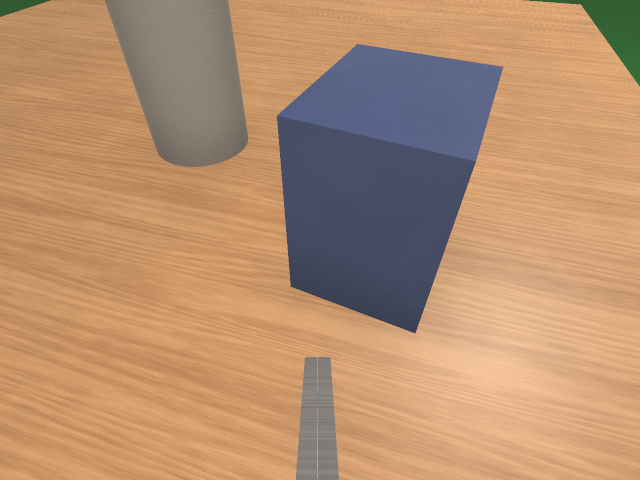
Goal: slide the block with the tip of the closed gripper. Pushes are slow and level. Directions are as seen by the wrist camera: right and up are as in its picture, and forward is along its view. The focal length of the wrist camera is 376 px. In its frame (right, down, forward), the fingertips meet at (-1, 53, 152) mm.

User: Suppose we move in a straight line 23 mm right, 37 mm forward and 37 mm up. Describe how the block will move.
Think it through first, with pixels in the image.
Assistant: The push goes from (317, 369) to (363, 271).
In the image, it goes mostly up.
The center of mass is at (386, 187). Projected to the push's height, it's at (377, 245).
The push's line passes through the center of mass.
Pushing up, through the center of mass, slides it with almost no turn.
Answer: It slides along with almost no turn.
